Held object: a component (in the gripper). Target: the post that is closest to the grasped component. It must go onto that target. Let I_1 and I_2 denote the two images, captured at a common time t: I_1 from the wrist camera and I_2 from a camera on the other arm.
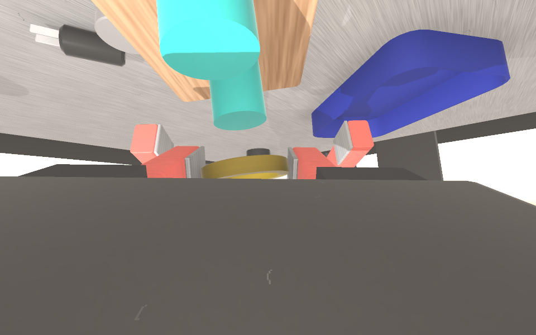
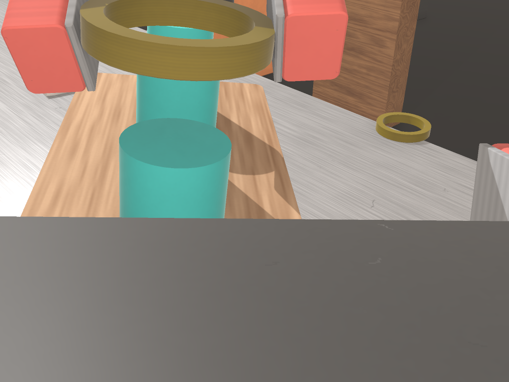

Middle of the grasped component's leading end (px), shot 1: (244, 165)
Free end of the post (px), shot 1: (240, 121)
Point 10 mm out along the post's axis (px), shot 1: (243, 142)
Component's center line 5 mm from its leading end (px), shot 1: (246, 176)
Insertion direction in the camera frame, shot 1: [-0.14, -0.98, 0.15]
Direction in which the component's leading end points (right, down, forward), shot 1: [-0.14, -0.98, 0.15]
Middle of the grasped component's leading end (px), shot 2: (178, 47)
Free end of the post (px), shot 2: (176, 141)
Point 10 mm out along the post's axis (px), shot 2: (178, 99)
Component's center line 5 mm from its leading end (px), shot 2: (180, 22)
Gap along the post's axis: 2.10 cm
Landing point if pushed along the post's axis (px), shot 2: (174, 138)
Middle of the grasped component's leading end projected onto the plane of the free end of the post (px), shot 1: (239, 120)
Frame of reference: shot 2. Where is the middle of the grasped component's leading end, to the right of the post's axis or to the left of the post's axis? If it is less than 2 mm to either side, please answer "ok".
ok
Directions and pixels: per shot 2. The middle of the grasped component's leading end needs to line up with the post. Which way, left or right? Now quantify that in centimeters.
0.03 cm right
